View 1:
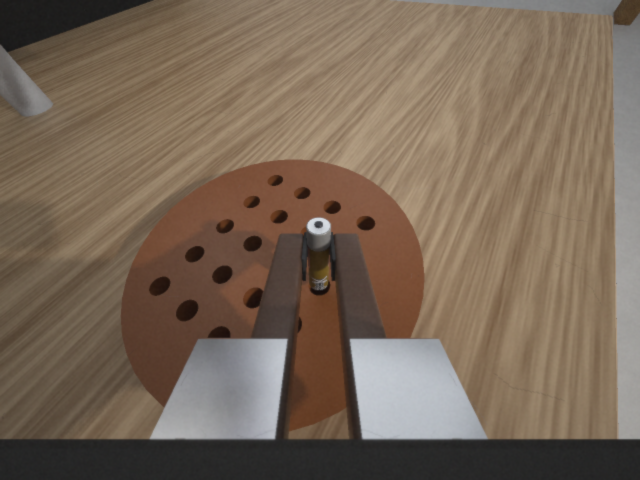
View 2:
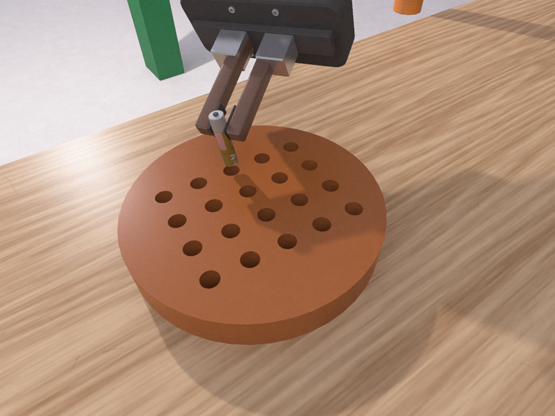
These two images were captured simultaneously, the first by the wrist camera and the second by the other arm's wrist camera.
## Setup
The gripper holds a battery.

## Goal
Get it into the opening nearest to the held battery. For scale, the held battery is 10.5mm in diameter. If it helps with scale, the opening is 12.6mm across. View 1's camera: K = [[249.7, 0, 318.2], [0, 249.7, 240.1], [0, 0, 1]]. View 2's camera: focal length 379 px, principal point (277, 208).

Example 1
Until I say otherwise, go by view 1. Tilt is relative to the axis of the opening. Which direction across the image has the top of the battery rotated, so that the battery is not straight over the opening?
Right
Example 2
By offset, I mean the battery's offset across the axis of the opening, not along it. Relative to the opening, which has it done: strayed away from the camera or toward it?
toward
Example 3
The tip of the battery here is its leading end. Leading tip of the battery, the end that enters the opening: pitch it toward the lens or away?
Away
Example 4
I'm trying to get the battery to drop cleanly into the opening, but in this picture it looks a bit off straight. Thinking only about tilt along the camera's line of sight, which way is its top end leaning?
Away from the camera
